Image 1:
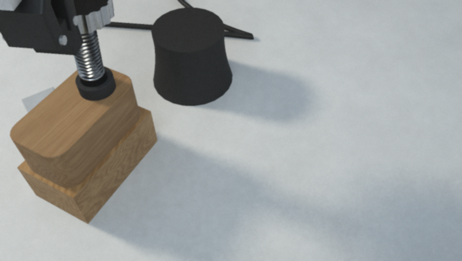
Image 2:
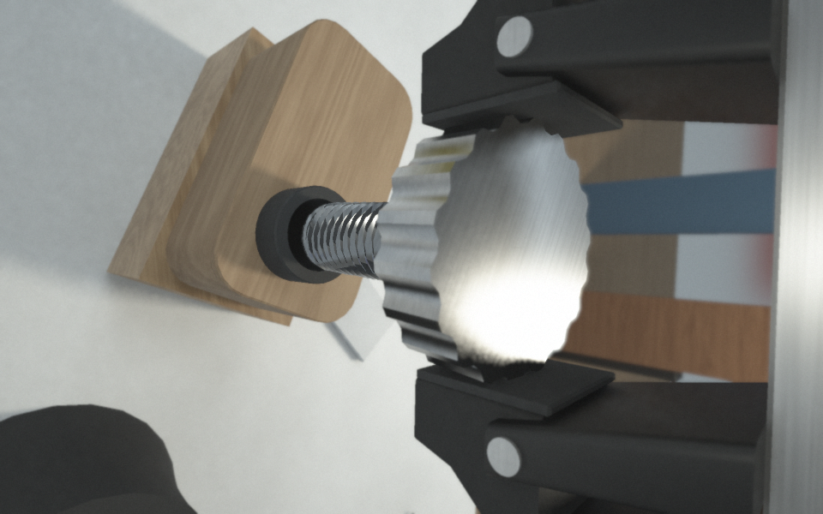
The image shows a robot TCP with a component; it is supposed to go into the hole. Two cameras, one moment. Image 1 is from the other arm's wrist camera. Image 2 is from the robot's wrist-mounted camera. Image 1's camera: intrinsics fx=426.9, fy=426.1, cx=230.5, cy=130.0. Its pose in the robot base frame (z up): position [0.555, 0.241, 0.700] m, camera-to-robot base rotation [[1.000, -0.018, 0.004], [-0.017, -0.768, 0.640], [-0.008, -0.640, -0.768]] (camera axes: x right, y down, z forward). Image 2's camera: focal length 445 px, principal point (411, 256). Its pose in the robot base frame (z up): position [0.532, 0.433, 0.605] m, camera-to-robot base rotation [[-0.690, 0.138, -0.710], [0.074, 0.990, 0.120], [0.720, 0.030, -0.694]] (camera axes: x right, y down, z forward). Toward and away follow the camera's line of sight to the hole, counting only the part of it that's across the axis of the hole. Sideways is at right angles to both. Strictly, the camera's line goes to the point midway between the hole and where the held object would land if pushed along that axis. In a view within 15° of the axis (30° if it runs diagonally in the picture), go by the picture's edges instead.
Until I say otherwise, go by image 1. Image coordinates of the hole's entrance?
(94, 77)

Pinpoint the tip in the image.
(91, 73)

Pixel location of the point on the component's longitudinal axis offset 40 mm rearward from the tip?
(79, 17)

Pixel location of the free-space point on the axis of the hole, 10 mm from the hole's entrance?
(89, 65)

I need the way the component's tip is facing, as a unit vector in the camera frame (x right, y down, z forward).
[-0.07, 0.67, 0.74]

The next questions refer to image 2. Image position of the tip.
(331, 236)

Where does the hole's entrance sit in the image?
(320, 235)

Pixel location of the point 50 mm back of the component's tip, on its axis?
(509, 251)

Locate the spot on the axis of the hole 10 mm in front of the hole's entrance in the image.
(346, 234)

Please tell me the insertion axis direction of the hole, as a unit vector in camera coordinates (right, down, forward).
[-0.72, -0.03, 0.69]

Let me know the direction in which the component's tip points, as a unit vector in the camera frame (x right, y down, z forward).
[-0.66, -0.08, 0.74]

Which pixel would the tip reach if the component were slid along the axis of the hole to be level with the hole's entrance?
(322, 236)

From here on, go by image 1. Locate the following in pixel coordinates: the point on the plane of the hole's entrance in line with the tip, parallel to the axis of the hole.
(93, 77)

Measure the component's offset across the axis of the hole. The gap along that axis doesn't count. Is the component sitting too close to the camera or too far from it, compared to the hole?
Too far

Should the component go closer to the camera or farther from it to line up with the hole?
Closer

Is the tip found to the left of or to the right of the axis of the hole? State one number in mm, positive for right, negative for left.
-0.5

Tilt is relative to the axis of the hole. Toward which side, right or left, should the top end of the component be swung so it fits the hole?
left

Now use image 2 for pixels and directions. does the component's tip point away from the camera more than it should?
yes
